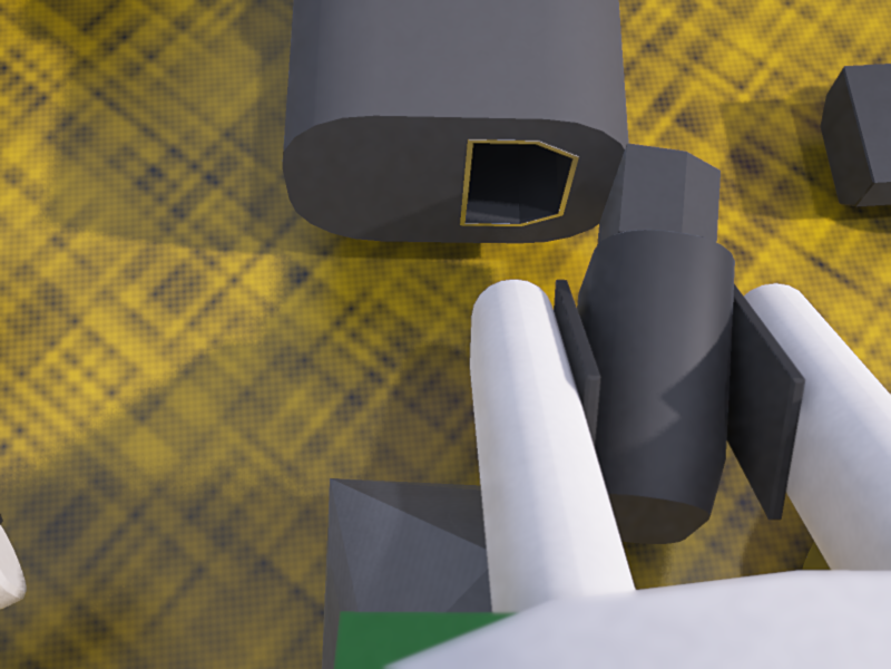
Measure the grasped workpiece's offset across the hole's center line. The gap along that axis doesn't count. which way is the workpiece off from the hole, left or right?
right
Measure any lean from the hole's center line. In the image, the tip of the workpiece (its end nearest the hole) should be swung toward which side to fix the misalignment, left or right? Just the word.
left
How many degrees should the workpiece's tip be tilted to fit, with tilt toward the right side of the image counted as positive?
-8°
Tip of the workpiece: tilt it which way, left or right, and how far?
8° to the left
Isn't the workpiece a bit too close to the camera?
Yes
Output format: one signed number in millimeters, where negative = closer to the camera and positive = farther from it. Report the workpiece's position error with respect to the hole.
-1.0
